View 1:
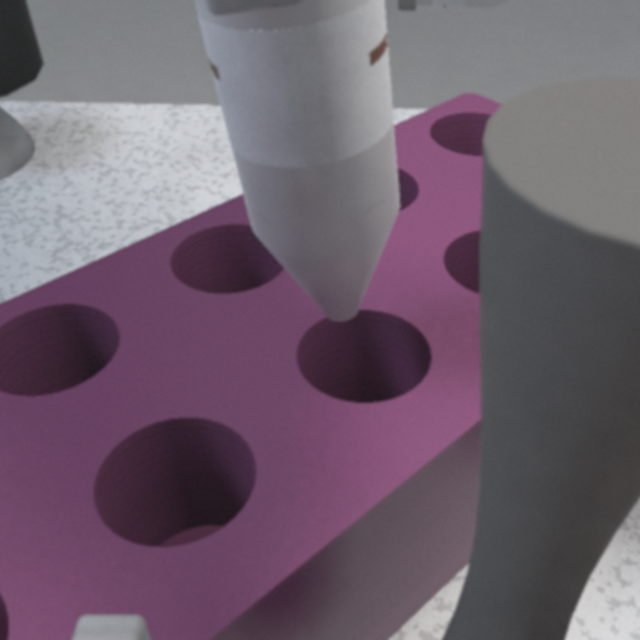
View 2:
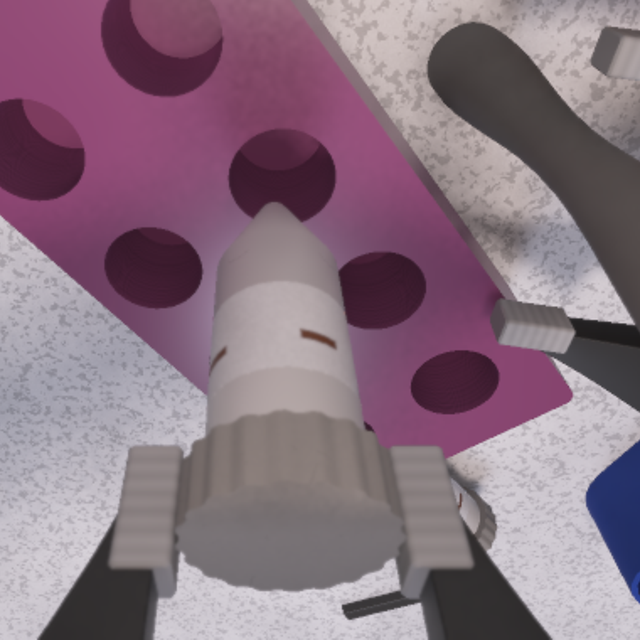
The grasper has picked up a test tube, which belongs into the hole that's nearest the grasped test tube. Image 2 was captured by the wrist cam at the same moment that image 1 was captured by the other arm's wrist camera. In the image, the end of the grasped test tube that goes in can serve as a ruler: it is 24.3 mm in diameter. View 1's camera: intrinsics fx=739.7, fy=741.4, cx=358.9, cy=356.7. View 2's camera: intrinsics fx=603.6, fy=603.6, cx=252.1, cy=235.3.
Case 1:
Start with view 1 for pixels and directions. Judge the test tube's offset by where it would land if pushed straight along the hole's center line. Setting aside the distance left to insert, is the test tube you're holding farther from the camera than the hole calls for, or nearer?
Farther

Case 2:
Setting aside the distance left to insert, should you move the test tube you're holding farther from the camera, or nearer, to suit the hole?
Nearer

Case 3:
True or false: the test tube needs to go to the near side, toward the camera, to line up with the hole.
True

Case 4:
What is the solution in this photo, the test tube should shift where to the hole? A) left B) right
B

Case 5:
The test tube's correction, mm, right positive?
4 mm

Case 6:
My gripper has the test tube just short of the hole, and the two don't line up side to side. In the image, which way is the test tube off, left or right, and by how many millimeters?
Left, 4 mm

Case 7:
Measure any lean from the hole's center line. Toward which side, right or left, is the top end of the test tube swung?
left

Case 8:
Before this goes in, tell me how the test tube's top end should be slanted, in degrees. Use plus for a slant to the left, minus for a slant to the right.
-7°

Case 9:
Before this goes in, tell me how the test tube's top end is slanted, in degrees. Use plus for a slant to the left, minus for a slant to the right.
+7°
